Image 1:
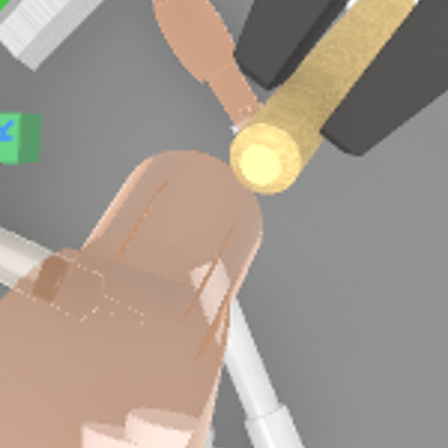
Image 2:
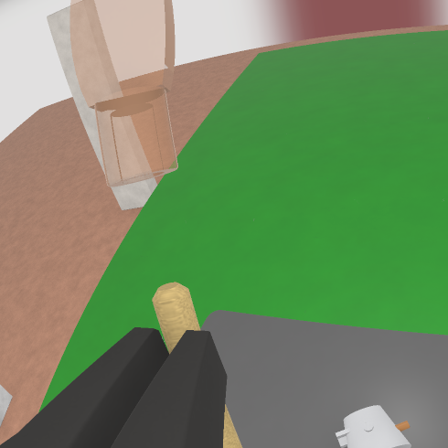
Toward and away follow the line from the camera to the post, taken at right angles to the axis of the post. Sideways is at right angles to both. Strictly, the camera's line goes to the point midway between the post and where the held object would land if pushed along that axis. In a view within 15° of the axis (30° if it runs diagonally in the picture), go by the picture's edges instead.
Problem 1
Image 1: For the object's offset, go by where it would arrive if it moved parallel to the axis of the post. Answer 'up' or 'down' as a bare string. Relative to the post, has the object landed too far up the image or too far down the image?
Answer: up
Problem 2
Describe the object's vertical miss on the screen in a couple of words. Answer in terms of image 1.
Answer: Too far up
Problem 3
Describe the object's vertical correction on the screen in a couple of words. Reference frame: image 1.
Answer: Move it down
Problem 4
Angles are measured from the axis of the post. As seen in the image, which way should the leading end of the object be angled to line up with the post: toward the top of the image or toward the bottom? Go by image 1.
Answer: bottom
